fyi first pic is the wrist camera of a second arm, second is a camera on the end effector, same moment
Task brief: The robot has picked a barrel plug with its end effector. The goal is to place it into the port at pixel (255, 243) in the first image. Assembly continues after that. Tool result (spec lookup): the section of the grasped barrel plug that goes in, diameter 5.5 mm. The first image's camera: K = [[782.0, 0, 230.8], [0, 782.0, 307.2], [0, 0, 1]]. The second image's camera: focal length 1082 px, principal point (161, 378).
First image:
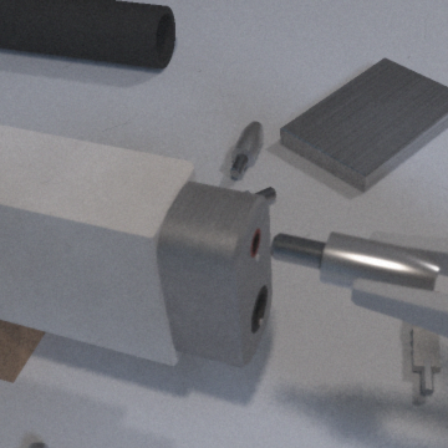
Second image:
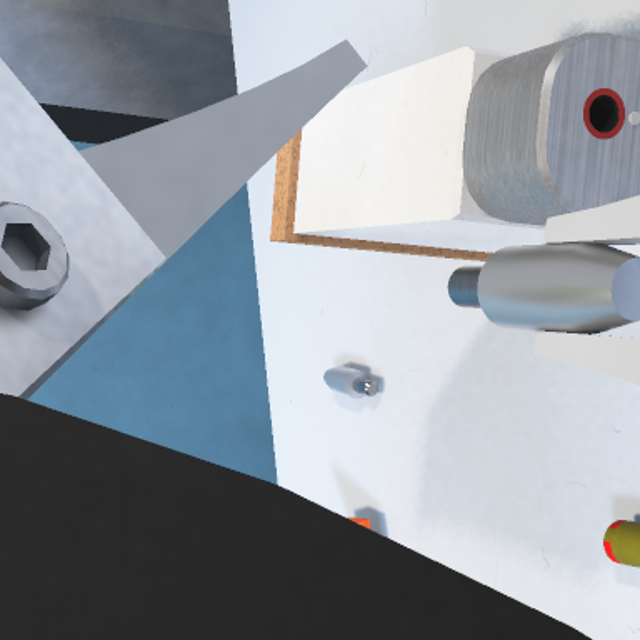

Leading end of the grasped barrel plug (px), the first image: (273, 245)
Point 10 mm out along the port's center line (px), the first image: (292, 251)
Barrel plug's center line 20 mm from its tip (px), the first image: (371, 266)
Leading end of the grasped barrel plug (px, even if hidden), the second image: (462, 286)
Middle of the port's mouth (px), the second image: (604, 113)
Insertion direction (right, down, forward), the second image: [-0.30, -0.09, 0.95]
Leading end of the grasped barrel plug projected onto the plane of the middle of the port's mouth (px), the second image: (404, 285)
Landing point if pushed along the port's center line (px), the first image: (203, 230)

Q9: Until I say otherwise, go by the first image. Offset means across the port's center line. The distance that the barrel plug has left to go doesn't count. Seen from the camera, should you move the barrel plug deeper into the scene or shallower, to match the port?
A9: Deeper

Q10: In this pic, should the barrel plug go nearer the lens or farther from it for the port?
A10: Farther

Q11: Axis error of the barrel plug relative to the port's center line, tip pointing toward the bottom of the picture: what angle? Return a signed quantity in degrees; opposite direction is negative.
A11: -0.1

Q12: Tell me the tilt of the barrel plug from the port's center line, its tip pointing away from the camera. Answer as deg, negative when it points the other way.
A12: -0.3

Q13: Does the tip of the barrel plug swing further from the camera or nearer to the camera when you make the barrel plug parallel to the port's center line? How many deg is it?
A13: 0.3 degrees further

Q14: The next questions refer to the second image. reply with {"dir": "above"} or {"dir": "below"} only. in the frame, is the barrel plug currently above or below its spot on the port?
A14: {"dir": "below"}

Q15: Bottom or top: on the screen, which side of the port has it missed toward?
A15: bottom
